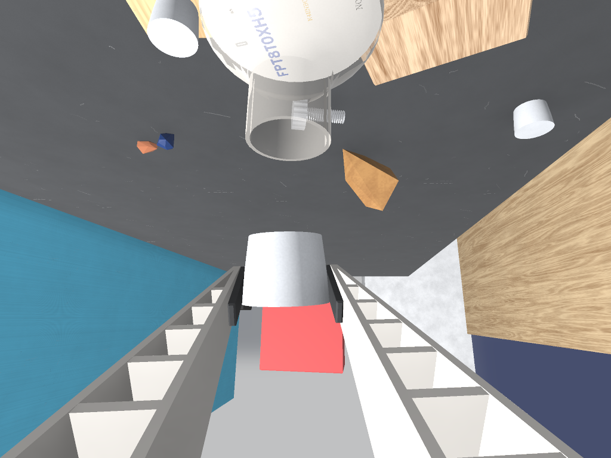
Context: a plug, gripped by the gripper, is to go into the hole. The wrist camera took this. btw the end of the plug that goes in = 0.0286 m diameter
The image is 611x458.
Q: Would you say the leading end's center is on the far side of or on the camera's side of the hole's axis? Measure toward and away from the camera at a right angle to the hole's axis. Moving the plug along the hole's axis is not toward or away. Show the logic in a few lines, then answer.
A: Leading end at (285, 236), hole at (288, 141)
Gap along the axis ≈ 36.3 mm
Pushed straight in, it lands at (288, 145)
Its miss has a component of 3.9 px away from the camera
Scale that way ≈ 1.34 px/mm
Offset = 3.9 / 1.34 = 2.9 mm
So: far side
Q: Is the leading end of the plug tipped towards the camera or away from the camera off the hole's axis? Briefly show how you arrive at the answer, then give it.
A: If it were straight, the plug would be seen about 76° from end-on
It's seen about 83° from end-on
Its tail end leans 83 - 76 = 7° away from the camera, so its leading end points towards the camera
So: towards
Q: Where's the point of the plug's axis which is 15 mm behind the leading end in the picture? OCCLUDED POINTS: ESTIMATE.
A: (285, 278)
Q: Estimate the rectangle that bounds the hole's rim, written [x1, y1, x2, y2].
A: [249, 119, 326, 159]
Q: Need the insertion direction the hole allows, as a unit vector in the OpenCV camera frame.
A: [0.02, -0.96, 0.27]
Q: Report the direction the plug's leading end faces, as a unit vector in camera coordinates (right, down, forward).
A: [-0.02, -0.99, 0.14]
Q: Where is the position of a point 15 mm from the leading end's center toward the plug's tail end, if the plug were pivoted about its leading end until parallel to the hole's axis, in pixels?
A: (284, 278)
